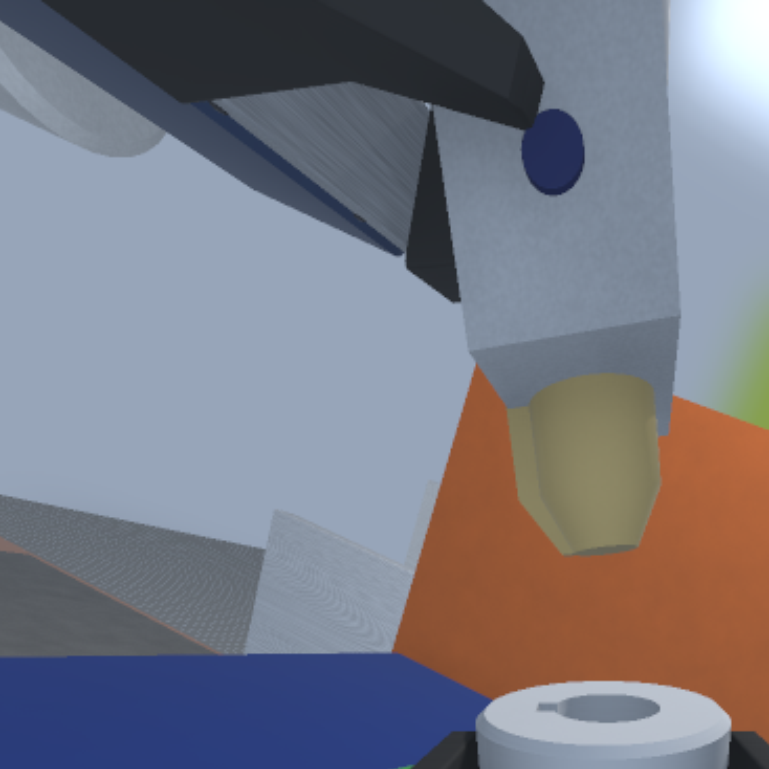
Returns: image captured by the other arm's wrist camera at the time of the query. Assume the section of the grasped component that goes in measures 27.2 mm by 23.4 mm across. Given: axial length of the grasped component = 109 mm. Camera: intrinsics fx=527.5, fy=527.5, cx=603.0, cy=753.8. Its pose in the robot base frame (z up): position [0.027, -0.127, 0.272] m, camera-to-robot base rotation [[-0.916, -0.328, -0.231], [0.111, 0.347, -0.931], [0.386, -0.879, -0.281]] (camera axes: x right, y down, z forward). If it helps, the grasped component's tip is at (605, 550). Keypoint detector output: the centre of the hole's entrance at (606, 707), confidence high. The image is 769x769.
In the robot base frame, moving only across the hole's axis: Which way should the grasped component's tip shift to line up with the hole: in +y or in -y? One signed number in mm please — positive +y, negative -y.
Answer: -5
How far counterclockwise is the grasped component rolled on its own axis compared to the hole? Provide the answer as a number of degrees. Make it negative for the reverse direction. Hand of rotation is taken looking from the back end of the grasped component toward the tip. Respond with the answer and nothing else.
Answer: -5
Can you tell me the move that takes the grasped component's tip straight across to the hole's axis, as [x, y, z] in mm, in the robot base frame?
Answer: [-0.8, -5.2, 0.3]
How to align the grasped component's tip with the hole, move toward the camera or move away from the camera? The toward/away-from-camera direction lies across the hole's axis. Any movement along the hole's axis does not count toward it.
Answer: away
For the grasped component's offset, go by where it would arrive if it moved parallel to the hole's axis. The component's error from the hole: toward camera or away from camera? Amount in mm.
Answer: Toward camera, 5 mm.
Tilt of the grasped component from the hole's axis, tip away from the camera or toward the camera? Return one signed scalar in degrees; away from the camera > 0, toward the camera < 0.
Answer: -6
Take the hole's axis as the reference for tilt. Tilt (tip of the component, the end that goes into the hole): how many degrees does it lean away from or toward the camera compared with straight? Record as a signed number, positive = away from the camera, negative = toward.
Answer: -6°
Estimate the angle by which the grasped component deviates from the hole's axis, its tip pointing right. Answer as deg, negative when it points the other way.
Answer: 6
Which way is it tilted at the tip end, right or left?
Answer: right
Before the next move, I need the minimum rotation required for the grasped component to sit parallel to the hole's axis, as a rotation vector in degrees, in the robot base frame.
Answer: [-6, -5, 3]
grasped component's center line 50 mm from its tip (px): (576, 247)
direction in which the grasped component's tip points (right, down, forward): [0.11, 0.96, 0.24]
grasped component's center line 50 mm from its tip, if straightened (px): (606, 225)
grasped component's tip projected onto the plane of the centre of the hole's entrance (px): (605, 713)
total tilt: 9°
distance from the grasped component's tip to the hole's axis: 5 mm
